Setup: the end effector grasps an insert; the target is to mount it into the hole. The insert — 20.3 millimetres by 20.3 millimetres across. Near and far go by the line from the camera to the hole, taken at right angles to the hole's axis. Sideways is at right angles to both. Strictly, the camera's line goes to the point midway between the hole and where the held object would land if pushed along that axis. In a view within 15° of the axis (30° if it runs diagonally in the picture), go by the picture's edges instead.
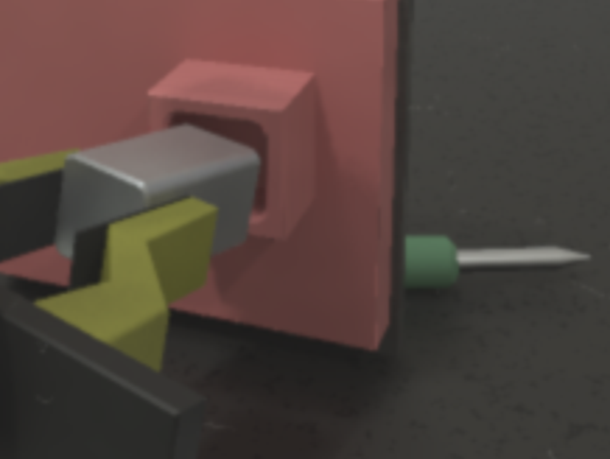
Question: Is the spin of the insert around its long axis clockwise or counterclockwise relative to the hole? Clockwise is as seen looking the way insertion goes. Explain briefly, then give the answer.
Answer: Across its tip, its midline runs from (206, 227) to (220, 139)
Matched to the hole, that would run from (210, 228) to (216, 137)
So it's rolled about 6° clockwise
Answer: Clockwise

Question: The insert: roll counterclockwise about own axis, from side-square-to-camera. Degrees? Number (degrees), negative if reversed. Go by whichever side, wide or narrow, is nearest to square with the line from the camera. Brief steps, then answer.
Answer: Across its tip, its midline runs from (206, 227) to (220, 139)
Square to the camera, that would run from (228, 228) to (198, 138)
So it's rolled about 34° clockwise
Answer: -34

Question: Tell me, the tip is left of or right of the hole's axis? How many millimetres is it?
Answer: Right, 2.0 mm

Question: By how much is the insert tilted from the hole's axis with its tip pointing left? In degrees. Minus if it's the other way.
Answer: -18

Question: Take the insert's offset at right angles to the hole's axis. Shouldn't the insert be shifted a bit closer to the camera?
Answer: No

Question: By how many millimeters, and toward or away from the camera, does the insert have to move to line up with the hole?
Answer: 1.8 mm away from the camera.

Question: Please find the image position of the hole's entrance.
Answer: (215, 166)

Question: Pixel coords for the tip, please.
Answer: (213, 183)

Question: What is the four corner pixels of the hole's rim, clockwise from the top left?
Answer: (165, 113), (263, 126), (264, 221), (169, 205)

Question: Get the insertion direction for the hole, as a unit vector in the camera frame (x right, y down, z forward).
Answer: [0.45, -0.33, 0.83]

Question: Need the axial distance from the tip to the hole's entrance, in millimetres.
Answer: 7.8 mm

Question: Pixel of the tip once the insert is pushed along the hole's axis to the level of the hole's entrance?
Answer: (227, 167)
